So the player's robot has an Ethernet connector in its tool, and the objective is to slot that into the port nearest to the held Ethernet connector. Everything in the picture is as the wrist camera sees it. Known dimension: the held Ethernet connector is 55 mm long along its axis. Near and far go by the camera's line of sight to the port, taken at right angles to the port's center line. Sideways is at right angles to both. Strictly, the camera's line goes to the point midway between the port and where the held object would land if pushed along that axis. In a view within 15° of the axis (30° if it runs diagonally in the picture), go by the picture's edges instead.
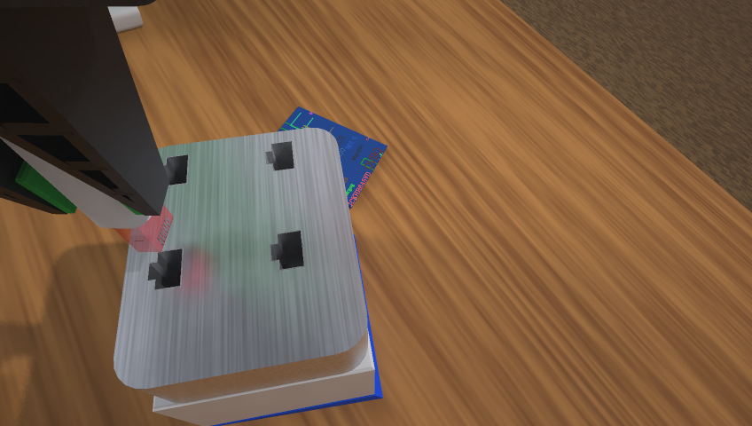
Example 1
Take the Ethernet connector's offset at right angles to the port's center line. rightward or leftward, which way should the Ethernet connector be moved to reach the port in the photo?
leftward

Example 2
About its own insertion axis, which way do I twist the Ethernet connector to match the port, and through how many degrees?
Counterclockwise, through 12 degrees.

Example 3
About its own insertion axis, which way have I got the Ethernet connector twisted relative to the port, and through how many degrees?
Clockwise, through 12 degrees.

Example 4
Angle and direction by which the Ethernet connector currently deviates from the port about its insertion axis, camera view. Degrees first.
12° clockwise

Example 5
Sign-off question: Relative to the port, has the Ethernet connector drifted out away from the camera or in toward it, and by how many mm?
Out away from the camera, 5 mm

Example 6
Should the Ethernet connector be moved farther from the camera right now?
No

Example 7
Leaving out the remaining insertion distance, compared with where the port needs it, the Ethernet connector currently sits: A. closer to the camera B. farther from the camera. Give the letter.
B
